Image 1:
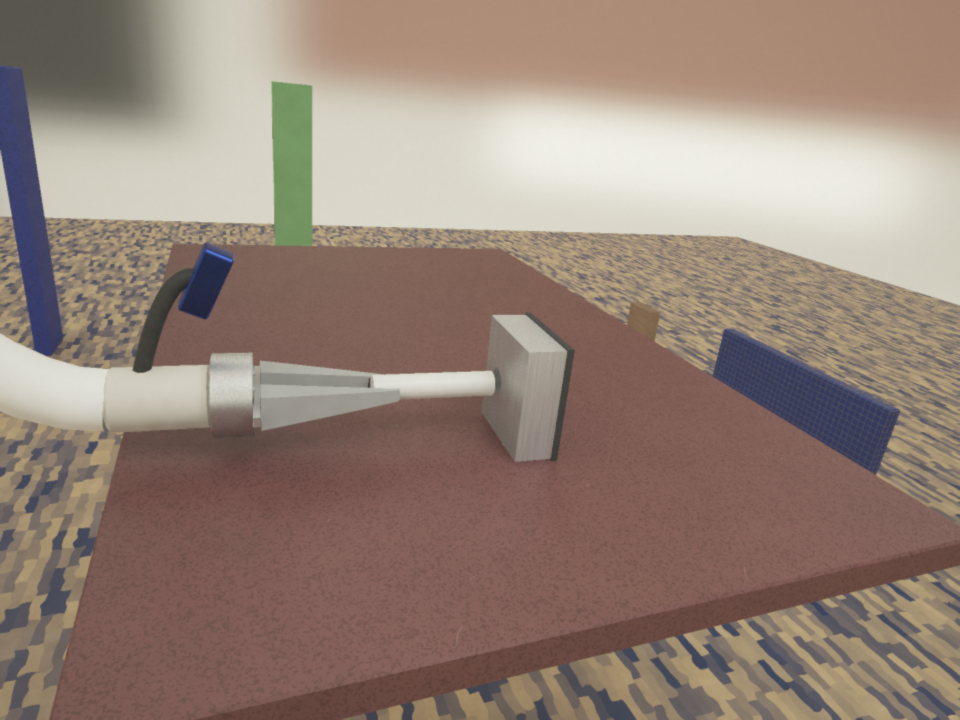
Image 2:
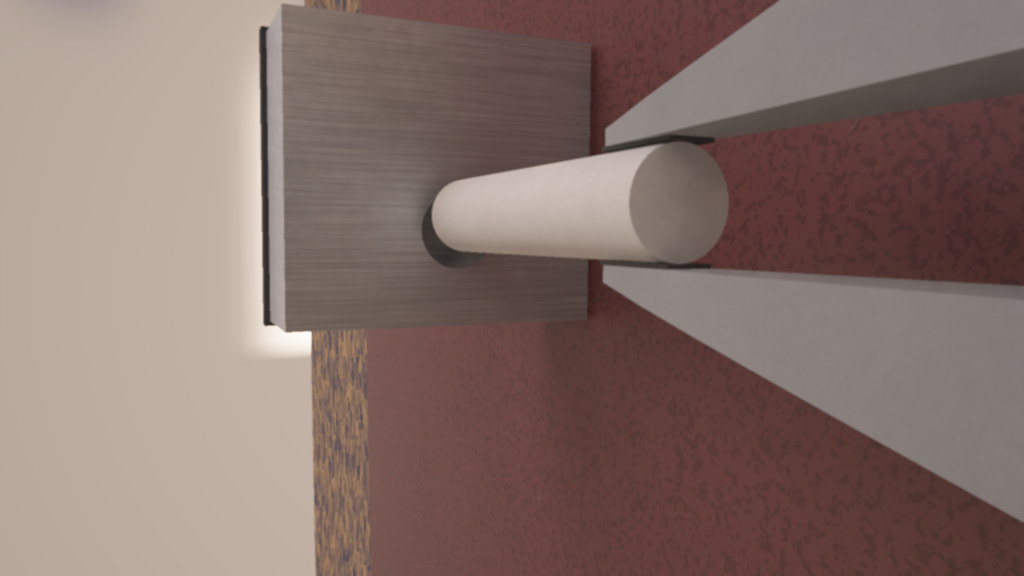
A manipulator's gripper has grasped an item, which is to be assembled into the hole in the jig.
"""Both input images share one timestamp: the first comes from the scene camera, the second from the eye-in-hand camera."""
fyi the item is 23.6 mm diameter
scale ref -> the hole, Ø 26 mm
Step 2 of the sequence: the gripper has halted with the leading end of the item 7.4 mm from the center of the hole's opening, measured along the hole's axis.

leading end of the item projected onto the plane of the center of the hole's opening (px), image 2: (458, 216)
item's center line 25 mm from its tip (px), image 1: (466, 384)
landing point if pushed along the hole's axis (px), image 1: (498, 382)
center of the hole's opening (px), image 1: (496, 380)
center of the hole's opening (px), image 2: (458, 230)
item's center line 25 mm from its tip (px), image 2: (496, 214)
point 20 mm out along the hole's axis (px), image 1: (477, 381)
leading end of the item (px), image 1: (490, 383)
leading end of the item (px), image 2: (465, 215)
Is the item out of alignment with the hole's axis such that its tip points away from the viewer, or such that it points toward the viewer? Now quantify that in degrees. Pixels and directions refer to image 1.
0.0°
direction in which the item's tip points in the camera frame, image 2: [-0.42, -0.06, 0.91]
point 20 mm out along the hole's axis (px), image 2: (480, 230)
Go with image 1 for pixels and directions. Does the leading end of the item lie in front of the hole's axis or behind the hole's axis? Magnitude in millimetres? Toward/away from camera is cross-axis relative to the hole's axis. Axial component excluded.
4.4 mm in front
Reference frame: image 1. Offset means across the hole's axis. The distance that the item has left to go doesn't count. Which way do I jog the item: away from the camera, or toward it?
away
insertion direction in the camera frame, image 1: [0.95, -0.03, 0.32]
